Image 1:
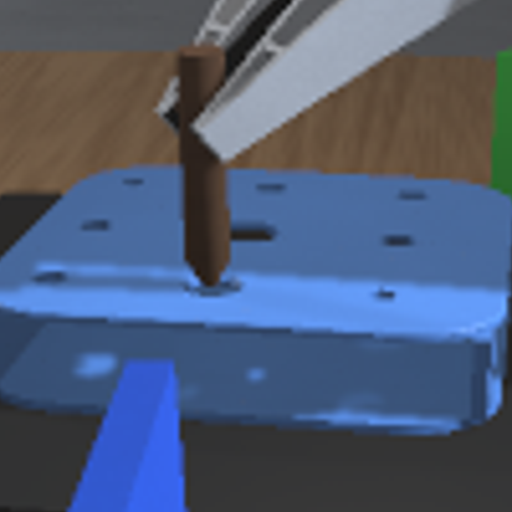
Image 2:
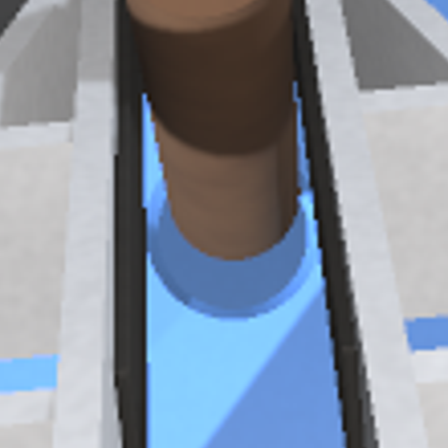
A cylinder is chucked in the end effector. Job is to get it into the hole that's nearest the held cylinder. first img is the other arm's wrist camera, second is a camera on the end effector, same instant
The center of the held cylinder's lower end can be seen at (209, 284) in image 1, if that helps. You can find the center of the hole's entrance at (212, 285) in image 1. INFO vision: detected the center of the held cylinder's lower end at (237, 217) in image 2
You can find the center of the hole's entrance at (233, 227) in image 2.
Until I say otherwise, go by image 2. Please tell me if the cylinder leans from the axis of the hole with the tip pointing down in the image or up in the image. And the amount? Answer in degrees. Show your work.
Tip at (237, 217)
30 mm back along its center line: (214, 39)
If it were straight, that would be at (235, 65)
The difference has a component of 27.1 px up in the image
At about 19.0 px/mm, that's 27.1 / 19.0 = 1.4 mm
Its rear end leans asin(1.4 / 30) = 3° that way, so its tip points down in the image
Answer: down, 3°
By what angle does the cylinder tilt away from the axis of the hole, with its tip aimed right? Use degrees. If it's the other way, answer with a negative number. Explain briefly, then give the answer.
Tip at (237, 217)
30 mm back along its center line: (214, 39)
If it were straight, that would be at (235, 65)
The difference has a component of 20.6 px left
At about 19.33 px/mm, that's 20.6 / 19.33 = 1.1 mm
Its rear end leans asin(1.1 / 30) = 2° that way, so its tip points right
Answer: 2
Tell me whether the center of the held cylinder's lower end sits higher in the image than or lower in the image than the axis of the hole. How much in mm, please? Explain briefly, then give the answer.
Tip at (237, 217), hole at (233, 227)
Gap along the axis ≈ 0.2 mm
Pushed straight in, it lands at (237, 218)
Its miss has a component of 8.6 px up in the image
Scale that way ≈ 16.24 px/mm
Offset = 8.6 / 16.24 = 0.5 mm
Answer: higher, 0.5 mm
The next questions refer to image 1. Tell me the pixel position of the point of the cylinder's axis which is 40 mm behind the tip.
(200, 67)
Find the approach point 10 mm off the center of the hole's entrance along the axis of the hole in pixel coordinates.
(211, 232)
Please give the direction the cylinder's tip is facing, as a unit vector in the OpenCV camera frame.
[-0.01, 0.85, 0.53]
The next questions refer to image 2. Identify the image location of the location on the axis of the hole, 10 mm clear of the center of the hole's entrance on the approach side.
(232, 183)
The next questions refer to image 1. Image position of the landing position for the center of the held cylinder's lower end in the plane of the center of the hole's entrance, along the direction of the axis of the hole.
(209, 285)
